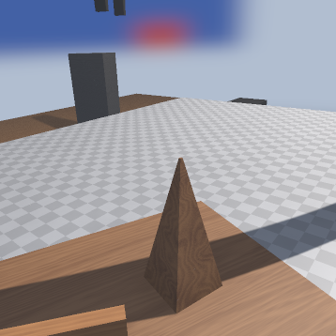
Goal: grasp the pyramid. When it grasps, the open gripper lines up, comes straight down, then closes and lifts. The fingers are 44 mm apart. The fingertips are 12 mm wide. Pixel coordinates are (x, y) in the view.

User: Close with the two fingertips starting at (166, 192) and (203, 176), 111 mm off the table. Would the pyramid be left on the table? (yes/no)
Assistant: no
